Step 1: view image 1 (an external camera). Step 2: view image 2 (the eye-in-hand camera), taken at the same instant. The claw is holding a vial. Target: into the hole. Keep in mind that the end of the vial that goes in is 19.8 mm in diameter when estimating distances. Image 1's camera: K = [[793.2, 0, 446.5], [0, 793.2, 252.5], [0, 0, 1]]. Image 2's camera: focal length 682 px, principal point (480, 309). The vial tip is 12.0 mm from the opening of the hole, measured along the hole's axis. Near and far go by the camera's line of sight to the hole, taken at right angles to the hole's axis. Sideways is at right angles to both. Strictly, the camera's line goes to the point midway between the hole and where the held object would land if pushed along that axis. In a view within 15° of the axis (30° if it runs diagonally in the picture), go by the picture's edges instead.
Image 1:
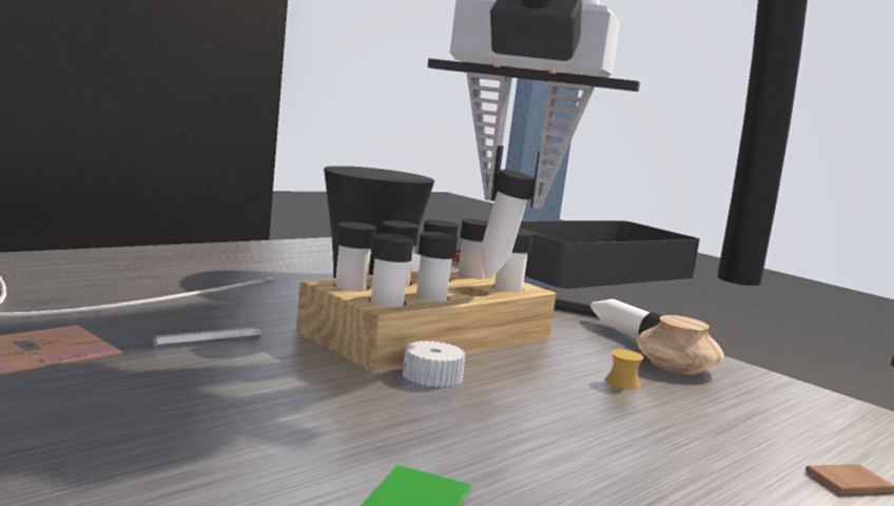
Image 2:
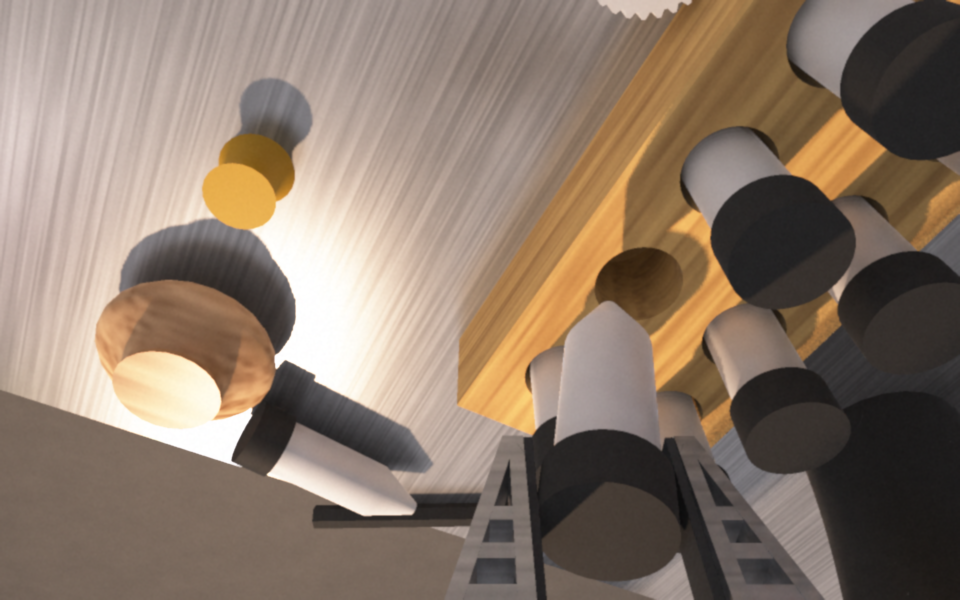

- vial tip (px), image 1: (488, 277)
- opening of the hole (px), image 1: (471, 291)
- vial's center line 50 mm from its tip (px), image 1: (509, 205)
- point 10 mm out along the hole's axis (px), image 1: (473, 277)
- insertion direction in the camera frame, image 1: [-0.12, 0.97, 0.19]
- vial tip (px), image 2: (608, 309)
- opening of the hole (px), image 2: (638, 285)
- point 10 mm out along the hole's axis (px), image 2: (646, 306)
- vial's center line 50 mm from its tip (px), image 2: (606, 447)
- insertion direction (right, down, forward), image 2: [0.00, -0.58, 0.82]
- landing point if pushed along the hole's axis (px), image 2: (601, 283)
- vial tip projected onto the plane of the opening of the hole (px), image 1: (485, 294)
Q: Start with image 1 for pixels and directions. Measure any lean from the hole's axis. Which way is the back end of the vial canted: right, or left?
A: It's canted right.
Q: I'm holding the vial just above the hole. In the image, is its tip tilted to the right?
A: No
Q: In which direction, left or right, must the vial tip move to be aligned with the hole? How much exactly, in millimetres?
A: left, 9.5 mm
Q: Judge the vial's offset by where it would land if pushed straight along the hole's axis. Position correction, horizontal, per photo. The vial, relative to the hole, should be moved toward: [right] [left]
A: Left
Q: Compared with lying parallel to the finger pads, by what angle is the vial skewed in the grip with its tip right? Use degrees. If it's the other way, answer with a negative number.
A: -10
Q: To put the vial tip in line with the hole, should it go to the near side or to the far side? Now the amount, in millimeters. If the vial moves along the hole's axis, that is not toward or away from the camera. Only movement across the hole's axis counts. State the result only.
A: far side, 3.0 mm
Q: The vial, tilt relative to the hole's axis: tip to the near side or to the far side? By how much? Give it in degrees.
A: far side, 6°
